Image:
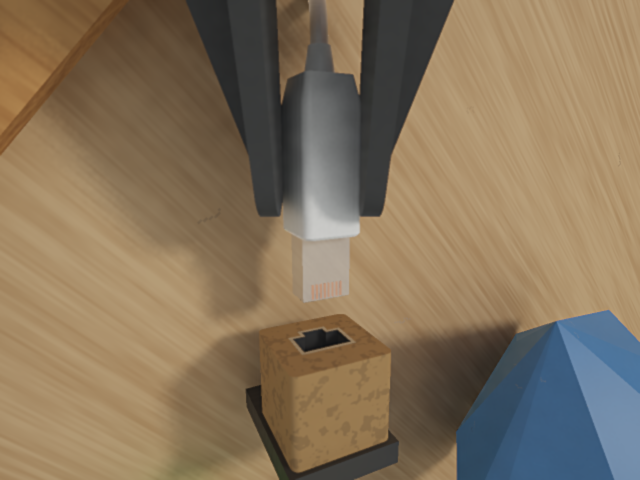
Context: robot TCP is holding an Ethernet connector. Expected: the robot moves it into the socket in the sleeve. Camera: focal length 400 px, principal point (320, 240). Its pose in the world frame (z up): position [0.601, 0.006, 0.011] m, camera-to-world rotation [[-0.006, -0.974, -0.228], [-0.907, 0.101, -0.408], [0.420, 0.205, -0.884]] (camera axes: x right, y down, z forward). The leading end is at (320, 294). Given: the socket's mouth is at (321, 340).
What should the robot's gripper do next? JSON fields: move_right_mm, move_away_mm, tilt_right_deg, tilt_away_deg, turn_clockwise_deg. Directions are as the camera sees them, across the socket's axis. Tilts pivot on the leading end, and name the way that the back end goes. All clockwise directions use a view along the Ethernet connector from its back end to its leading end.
{"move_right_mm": 0.2, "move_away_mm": 0.1, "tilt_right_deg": 0, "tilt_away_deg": 0, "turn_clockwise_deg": 0}
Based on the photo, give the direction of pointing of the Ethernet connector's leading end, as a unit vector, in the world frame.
[-1.00, 0.00, 0.00]
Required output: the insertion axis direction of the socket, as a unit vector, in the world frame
[-1.00, 0.00, 0.00]
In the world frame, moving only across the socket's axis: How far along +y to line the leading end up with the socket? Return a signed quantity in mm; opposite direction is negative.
0
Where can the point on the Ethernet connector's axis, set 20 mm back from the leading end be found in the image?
(320, 211)
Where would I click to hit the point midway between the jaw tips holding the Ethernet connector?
(320, 208)
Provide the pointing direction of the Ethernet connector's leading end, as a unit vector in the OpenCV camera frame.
[0.01, 0.97, 0.23]
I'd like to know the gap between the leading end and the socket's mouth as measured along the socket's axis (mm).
12
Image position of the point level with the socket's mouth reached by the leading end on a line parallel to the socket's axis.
(320, 340)
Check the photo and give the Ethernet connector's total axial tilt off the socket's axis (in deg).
0
